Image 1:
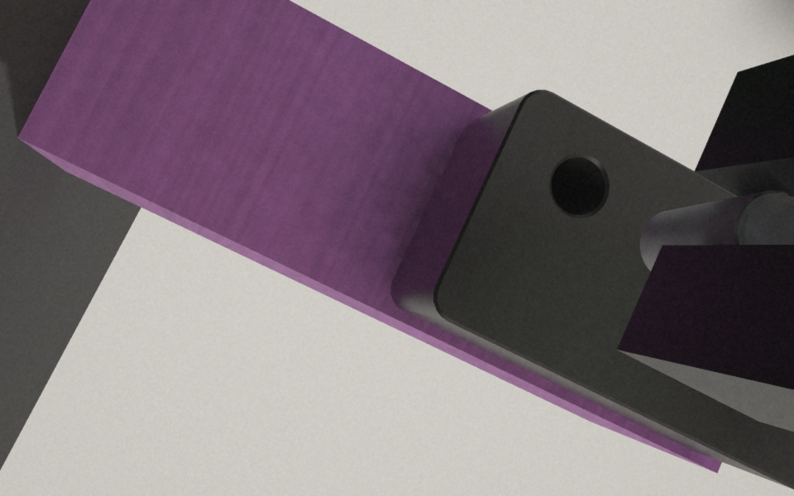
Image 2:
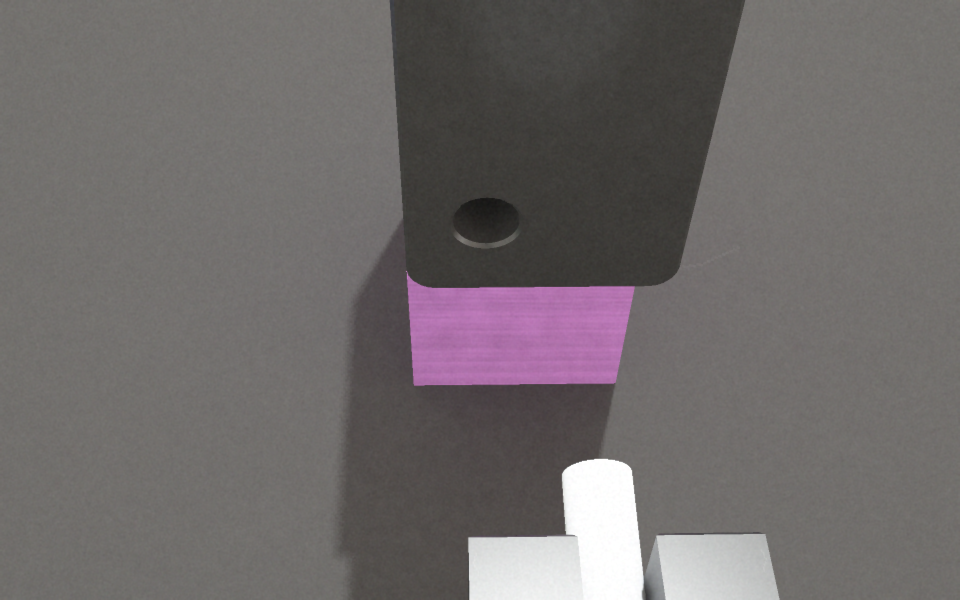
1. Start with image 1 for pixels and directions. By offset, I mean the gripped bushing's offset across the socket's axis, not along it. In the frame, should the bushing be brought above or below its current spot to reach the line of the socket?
Above
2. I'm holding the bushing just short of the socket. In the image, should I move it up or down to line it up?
up
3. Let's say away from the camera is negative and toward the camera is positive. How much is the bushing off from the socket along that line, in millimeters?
+6.2 mm
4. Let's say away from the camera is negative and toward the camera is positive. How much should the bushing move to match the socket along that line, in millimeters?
-6.2 mm
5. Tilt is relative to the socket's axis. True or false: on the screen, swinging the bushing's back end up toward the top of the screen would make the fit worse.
True
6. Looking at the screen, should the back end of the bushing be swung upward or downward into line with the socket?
downward
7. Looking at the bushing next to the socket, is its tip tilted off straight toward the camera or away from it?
Its tip is tilted off away from the camera.
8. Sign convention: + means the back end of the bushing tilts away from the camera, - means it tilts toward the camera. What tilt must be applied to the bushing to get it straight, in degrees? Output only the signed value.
+4
